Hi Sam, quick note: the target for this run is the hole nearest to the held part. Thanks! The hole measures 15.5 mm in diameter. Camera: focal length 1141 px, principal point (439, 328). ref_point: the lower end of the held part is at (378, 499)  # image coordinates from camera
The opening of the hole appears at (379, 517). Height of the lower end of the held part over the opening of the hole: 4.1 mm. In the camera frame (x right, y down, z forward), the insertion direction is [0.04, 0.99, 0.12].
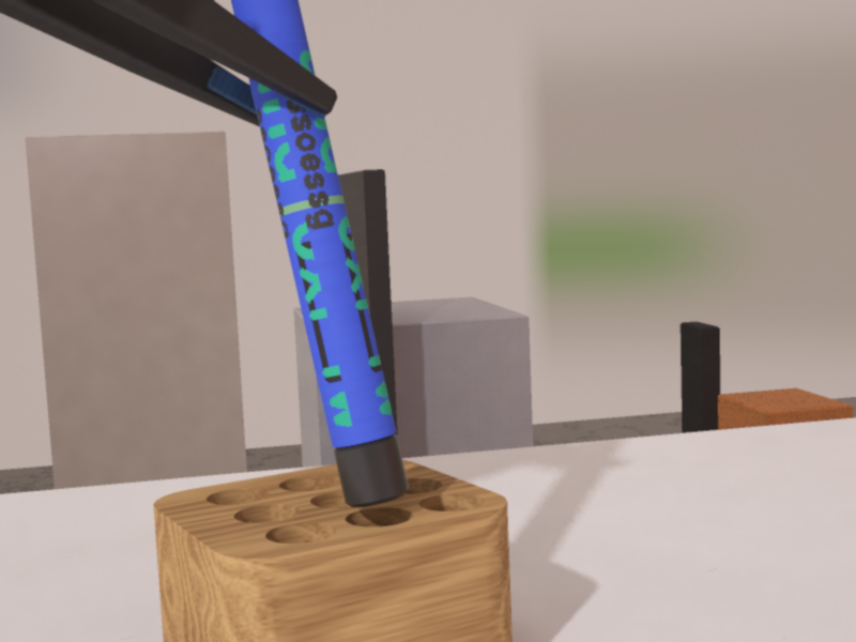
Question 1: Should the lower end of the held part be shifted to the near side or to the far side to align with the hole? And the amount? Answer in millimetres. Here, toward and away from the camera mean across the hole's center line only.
far side, 0.2 mm
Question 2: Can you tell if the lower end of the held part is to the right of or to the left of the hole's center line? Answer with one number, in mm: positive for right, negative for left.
0.0
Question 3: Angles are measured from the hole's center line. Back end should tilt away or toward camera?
toward
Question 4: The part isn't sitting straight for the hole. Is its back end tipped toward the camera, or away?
Away
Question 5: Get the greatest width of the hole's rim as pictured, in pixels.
68 px
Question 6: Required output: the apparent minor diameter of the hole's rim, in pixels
19 px
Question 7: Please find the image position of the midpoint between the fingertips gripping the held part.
(314, 118)
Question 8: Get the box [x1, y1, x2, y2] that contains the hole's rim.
[345, 507, 412, 527]
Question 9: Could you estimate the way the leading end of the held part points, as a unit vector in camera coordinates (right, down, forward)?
[0.22, 0.98, 0.02]
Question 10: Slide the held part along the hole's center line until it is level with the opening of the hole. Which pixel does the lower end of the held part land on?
(379, 517)
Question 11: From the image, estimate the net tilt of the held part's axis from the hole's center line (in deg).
12°
